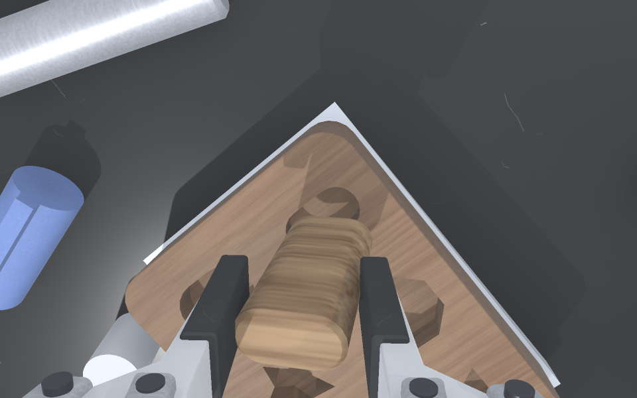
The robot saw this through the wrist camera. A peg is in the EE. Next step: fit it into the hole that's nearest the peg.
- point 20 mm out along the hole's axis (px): (317, 240)

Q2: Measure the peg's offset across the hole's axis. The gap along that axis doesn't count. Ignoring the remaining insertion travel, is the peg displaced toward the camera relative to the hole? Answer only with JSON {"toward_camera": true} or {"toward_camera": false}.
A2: {"toward_camera": false}

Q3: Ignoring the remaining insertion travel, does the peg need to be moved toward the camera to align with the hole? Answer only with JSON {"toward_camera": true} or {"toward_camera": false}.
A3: {"toward_camera": true}
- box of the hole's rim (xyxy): [286, 187, 359, 252]
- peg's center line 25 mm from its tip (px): (315, 275)

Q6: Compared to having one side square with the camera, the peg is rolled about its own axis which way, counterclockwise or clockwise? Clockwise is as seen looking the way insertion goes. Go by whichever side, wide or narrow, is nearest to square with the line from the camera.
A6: counterclockwise

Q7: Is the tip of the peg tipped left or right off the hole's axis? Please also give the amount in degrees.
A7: 6 degrees right

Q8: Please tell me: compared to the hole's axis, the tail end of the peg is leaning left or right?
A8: left

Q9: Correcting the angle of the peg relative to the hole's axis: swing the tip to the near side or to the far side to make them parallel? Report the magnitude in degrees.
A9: 8 degrees to the far side
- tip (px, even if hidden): (331, 237)
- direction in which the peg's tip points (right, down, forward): [0.20, -0.36, 0.91]

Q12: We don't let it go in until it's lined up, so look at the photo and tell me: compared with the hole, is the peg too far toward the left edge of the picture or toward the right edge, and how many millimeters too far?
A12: Toward the right edge, 3.9 mm
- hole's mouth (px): (322, 220)

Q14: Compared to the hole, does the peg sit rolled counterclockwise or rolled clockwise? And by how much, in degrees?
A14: 40 degrees clockwise

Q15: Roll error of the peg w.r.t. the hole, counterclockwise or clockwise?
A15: clockwise
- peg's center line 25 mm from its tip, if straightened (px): (326, 267)
